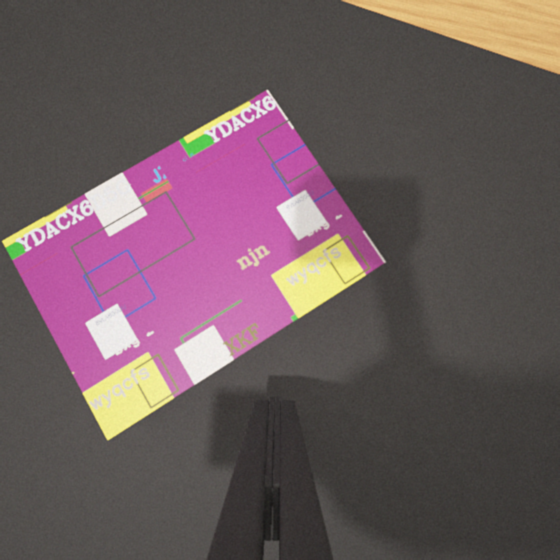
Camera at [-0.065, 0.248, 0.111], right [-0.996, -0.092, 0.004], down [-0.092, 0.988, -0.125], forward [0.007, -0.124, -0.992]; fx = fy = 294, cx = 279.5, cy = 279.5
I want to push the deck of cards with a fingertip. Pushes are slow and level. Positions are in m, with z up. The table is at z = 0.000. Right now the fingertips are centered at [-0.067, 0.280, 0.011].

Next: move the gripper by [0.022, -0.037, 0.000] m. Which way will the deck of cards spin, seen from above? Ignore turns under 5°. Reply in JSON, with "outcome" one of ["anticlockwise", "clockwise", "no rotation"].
{"outcome": "no rotation"}

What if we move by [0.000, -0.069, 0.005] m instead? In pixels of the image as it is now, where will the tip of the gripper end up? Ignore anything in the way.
[293, 206]

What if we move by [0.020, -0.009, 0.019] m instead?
[199, 398]

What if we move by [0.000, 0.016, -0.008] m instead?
[270, 459]

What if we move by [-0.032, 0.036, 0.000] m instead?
[367, 548]

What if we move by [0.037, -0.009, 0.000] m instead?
[163, 380]
